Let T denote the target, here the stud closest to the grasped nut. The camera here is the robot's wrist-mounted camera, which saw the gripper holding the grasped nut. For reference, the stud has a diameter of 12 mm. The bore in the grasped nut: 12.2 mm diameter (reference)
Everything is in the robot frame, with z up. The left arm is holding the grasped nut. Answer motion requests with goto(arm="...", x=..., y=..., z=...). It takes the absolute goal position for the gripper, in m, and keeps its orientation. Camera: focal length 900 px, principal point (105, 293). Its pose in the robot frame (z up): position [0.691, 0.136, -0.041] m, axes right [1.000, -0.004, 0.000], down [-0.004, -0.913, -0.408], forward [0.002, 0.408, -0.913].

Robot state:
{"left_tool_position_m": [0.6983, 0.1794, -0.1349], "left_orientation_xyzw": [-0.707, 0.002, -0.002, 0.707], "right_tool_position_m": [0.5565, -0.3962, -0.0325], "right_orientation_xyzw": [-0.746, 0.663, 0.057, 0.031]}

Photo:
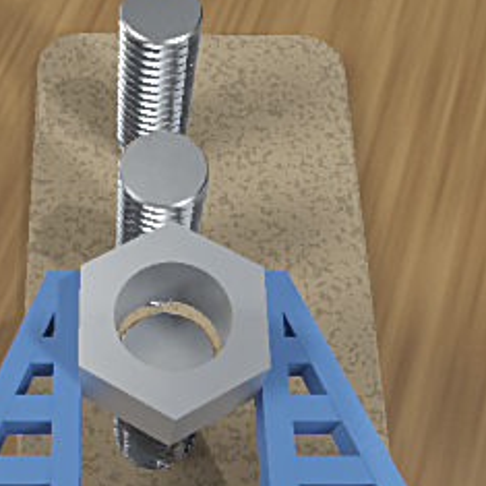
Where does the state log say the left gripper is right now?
[0.6983, 0.1794, -0.1349]

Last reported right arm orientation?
[-0.746, 0.663, 0.057, 0.031]

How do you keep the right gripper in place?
goto(arm="right", x=0.5565, y=-0.3962, z=-0.0325)
